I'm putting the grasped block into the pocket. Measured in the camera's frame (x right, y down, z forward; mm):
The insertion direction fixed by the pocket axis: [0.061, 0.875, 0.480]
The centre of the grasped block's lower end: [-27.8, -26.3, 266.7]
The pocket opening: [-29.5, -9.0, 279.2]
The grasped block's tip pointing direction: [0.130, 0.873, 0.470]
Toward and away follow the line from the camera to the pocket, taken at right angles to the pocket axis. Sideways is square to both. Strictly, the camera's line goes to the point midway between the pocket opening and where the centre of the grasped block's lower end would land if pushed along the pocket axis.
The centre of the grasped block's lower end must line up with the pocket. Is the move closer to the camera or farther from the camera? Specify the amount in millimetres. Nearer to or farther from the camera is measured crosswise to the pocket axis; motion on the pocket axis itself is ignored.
Farther, 3.1 mm

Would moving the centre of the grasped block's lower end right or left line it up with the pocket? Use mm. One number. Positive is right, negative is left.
-2.6

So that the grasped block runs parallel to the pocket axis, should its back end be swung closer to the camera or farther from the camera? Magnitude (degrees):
Closer, 1°

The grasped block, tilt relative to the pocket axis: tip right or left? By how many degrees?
Right, 4°
